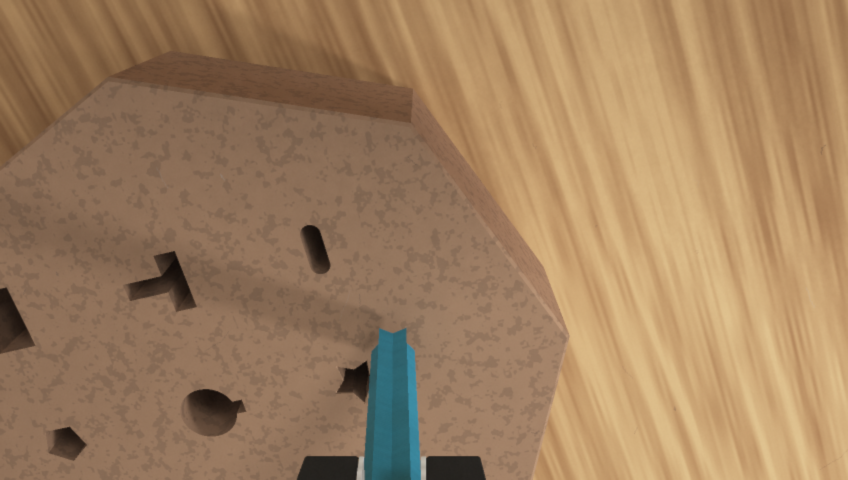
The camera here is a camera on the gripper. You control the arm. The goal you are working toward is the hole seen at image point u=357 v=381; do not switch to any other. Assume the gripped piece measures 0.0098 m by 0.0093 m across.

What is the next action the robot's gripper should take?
Swing the gripped piece's rear end 3 degrees further from the camera, pivoting on its tip. Roll it 14 degrees anticlockwise, as seen from its rear end. Move the gripped piece 7 mm to the left and 12 mm further from the camera. Then push it straight in.
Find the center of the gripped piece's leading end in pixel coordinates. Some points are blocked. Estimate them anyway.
(393, 344)
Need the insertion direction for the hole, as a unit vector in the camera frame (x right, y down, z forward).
[0.00, -0.37, 0.93]
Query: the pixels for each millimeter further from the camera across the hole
3.7
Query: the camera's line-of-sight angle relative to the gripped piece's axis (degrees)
27 degrees
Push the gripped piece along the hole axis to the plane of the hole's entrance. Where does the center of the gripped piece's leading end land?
(393, 338)
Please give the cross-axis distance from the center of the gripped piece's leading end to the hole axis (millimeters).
14 mm
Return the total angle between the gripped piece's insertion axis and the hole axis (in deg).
3 degrees
